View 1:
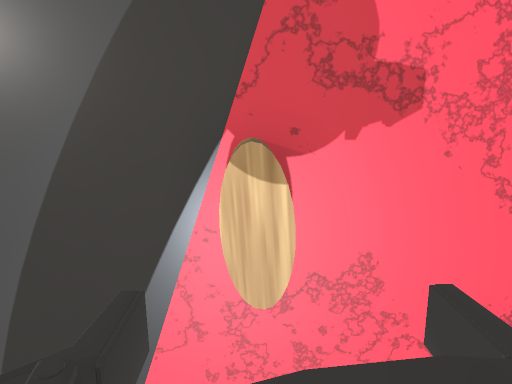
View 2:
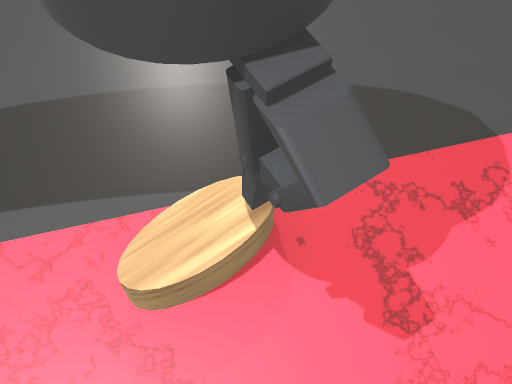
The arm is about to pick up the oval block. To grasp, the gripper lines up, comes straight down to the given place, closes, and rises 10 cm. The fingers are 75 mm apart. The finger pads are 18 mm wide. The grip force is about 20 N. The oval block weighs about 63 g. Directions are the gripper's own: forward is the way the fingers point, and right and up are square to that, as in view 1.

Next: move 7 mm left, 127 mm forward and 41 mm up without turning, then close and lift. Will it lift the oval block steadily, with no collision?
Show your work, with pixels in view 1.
Open fingertips: (188, 135) and (317, 134)
Their height above the table: 11 mm
Way in: clear.
The fingers overlap it by 23 mm from their tips.
They meet a corner or a slope.
That's too steep for friction to hold.
Answer: No.

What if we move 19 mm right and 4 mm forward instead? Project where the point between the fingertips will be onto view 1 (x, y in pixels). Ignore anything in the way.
(352, 307)
